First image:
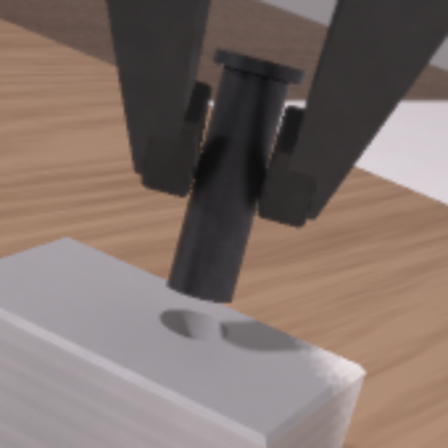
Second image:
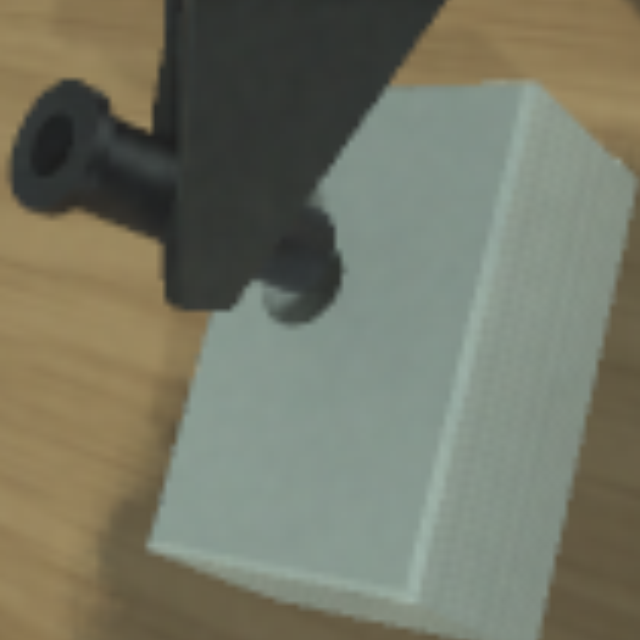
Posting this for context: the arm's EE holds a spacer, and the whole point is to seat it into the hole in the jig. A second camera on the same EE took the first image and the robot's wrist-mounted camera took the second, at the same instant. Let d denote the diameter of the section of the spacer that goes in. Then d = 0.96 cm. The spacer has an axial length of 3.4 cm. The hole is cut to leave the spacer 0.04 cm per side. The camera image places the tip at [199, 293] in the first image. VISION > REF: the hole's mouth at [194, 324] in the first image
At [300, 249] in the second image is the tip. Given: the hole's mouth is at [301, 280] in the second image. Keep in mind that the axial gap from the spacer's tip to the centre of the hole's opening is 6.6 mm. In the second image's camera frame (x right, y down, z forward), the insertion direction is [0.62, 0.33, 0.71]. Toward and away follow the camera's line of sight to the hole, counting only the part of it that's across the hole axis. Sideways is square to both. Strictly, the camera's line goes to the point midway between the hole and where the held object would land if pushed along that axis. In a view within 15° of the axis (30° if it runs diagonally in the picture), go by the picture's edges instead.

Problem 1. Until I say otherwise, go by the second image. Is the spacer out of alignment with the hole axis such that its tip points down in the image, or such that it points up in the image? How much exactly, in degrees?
up, 8°
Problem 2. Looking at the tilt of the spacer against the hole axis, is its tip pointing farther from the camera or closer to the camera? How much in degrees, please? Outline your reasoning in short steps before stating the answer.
If it were straight, the spacer would be seen about 40° from end-on
It's seen about 48° from end-on
Its tail end leans 48 - 40 = 8° farther from the camera, so its tip points closer to the camera
=> closer, 8°
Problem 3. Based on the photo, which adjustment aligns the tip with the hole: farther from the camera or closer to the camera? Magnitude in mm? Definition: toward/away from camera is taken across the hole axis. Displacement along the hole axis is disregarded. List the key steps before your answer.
The second image: tip at [300, 249], hole at [301, 280]
The first image: tip at [199, 293], hole at [194, 324]
Let g be the gap along the axis, d the offset away from the second image's camera, and s the offset downward in the second image
s ≈ -2.7 mm
In the second image it looks 1.8 mm out along the axis: 0.63 g + 0.77 d + 0.01 s = 1.8
In the first image it looks 4.5 mm out along the axis: 0.92 g + 0.26 d + 0.29 s = 4.5
Solving: g = 6.6 mm, d = -3.0 mm
=> farther, 3.0 mm
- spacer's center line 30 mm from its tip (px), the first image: [253, 86]
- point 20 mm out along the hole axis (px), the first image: [226, 198]
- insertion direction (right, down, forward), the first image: [-0.22, 0.91, 0.35]
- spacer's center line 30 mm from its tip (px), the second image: [82, 157]
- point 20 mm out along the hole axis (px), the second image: [195, 211]
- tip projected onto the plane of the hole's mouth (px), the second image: [333, 271]
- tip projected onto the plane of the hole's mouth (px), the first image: [188, 334]
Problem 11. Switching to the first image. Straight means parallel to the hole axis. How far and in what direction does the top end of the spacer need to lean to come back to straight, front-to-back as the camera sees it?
11° toward the camera
